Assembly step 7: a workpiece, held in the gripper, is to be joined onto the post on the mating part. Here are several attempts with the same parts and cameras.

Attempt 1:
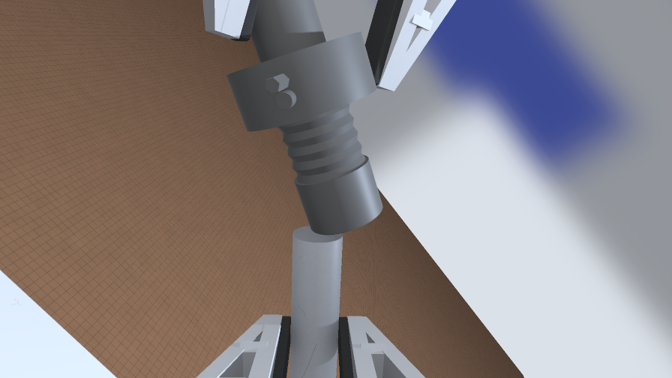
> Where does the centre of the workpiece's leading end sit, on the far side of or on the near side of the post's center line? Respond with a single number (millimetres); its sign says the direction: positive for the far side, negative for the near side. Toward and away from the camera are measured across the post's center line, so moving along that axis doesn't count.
4
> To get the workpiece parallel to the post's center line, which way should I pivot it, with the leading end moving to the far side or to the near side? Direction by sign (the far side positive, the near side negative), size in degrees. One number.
-4.5
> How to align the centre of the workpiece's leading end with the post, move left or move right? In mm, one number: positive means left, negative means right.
6
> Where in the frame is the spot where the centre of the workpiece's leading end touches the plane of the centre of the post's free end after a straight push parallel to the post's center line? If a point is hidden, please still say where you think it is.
[346, 229]

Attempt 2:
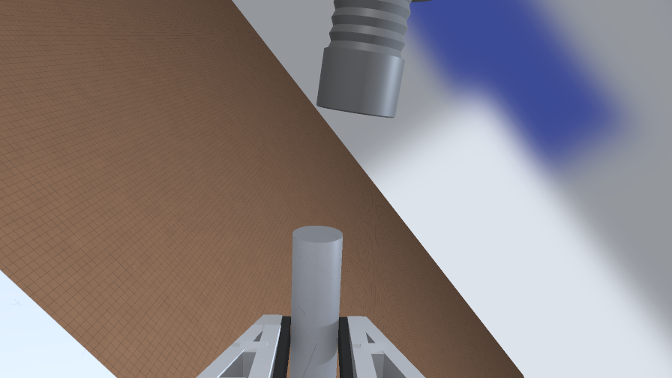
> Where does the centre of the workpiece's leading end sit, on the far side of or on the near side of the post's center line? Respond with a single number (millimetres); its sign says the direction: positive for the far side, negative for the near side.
4
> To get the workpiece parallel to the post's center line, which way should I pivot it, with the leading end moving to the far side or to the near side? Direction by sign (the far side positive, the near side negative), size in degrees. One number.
1.0
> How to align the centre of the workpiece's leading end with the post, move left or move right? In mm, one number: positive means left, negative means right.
7
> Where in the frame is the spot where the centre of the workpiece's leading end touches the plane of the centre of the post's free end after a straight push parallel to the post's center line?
[349, 229]

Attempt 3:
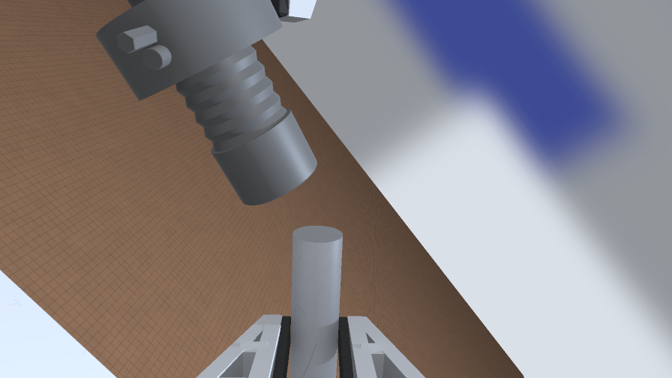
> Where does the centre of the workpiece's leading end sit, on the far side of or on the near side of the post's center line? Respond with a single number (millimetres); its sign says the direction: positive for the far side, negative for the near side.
-5
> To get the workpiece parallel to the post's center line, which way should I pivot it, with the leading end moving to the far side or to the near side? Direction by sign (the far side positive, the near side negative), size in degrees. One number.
-10.0
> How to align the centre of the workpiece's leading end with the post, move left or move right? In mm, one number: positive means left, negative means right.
-8
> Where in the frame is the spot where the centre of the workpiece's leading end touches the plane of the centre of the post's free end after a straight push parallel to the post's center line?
[279, 240]

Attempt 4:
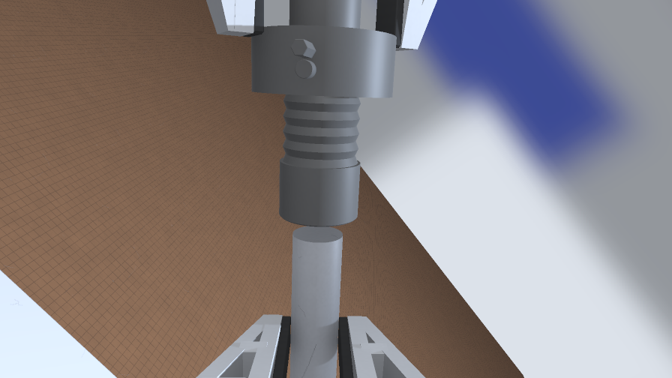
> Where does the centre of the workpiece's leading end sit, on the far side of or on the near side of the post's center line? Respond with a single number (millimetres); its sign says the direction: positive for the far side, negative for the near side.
0
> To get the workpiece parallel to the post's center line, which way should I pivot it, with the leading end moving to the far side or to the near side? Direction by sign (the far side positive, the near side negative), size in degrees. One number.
0.0
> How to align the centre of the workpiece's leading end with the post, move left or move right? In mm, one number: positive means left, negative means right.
0
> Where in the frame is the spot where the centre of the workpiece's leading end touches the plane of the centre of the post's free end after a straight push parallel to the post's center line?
[317, 233]

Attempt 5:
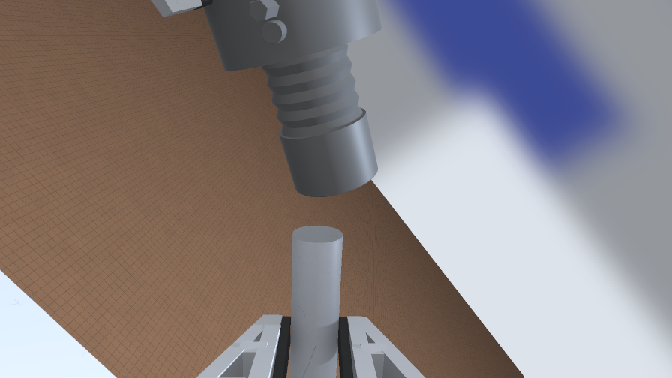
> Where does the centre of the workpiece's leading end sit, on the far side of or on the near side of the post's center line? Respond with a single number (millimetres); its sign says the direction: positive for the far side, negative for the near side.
-6
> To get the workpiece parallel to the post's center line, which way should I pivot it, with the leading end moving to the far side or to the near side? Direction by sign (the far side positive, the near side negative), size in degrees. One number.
-10.7
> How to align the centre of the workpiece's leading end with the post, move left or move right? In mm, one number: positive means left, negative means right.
4
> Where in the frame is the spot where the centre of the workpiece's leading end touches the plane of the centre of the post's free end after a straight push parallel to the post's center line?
[333, 243]

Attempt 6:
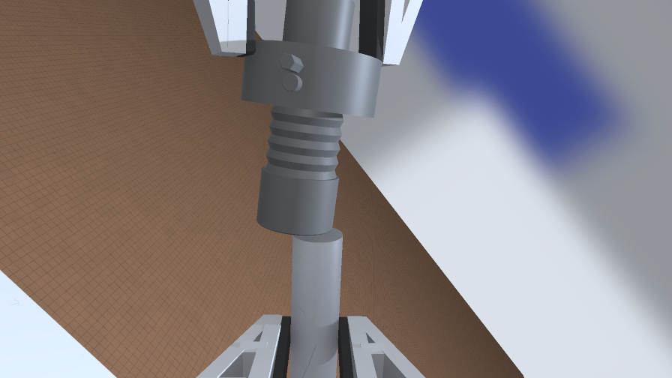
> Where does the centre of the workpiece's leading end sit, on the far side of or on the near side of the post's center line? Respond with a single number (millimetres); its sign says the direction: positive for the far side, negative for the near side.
3
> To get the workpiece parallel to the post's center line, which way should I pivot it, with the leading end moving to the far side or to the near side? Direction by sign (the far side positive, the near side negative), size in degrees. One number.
2.6
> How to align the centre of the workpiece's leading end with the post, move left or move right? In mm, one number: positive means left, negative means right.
-5
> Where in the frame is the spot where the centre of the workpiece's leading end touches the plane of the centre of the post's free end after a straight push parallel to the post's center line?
[294, 229]

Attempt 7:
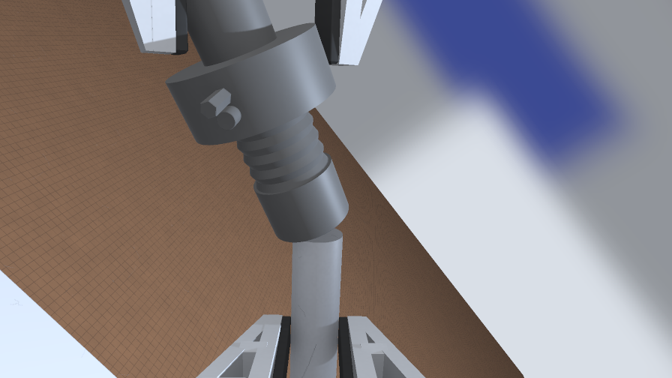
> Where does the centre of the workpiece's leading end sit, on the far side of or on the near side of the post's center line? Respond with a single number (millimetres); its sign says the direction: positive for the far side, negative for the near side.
-1
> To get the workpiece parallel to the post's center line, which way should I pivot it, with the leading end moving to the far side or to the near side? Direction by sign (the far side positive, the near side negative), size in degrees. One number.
-13.4
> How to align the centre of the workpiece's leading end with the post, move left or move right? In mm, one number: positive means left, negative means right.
-1
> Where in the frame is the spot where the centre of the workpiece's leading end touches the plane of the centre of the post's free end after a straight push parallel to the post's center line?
[311, 234]

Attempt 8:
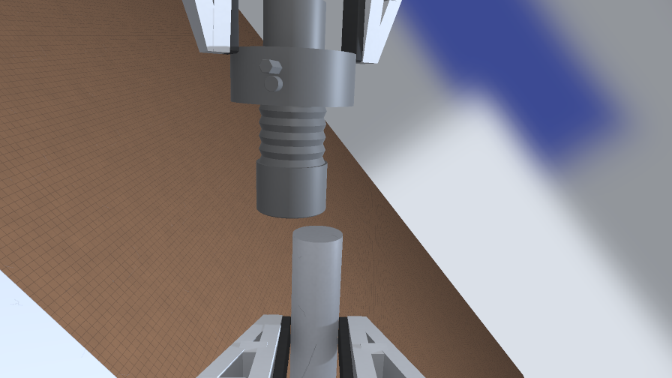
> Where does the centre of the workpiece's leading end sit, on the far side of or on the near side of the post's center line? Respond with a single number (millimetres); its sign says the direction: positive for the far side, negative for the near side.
13
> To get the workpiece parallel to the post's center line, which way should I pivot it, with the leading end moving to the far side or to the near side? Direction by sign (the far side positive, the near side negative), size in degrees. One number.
0.0
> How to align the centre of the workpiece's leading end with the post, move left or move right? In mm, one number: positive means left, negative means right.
-6
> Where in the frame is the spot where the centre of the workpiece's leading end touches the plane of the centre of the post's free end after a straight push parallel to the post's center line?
[291, 215]
